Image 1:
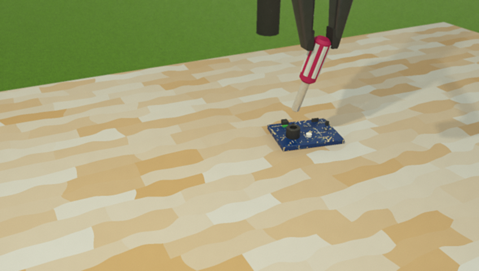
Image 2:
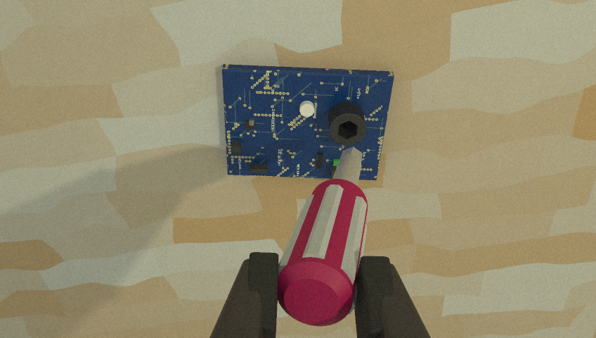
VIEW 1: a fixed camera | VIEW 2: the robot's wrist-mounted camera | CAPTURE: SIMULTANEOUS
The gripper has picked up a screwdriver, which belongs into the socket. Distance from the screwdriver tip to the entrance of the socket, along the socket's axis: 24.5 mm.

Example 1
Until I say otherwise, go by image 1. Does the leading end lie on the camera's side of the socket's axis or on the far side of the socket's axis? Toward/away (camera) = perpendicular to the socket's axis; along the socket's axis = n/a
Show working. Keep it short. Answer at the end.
Image 1: leading end at (295, 110), socket at (293, 127)
Image 2: leading end at (352, 156), socket at (347, 130)
Let g be the gap along the axis, d the offset away from image 1's camera, and s the offset to the right in image 1
s ≈ 0.6 mm
In image 1 it looks 21.4 mm out along the axis: 0.89 g + 0.46 d = 21.4
In image 2 it looks 0.0 mm across the axis (right is positive): -0.59 d - 0.81 s = 0.0
Solving: g = 24.5 mm, d = -0.8 mm
Answer: Camera's side
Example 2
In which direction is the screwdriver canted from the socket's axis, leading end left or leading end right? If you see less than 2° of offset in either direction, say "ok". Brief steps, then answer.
Leading end at (295, 110)
50 mm back along its center line: (308, 75)
If it were straight, that would be at (297, 72)
The difference has a component of 11.2 px right
At about 0.85 px/mm, that's 11.2 / 0.85 = 13.2 mm
Its tail end leans asin(13.2 / 50) = 15° that way, so its leading end points left
Answer: Left
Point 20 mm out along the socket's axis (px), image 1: (294, 113)
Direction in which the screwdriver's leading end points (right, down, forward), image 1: [-0.26, 0.78, 0.56]
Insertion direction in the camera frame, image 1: [-0.01, 0.88, 0.47]
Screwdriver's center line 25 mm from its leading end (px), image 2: (345, 180)
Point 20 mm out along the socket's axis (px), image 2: (351, 152)
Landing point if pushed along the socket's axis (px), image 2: (347, 128)
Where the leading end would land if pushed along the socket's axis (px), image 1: (293, 127)
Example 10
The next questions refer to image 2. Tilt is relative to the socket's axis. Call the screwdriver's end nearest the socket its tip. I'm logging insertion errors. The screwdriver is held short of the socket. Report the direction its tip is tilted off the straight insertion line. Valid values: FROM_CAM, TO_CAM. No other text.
FROM_CAM
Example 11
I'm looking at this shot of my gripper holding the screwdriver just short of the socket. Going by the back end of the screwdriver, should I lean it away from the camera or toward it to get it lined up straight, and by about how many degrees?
Away from the camera, 13°
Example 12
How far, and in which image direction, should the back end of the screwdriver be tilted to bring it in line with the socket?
9° to the right
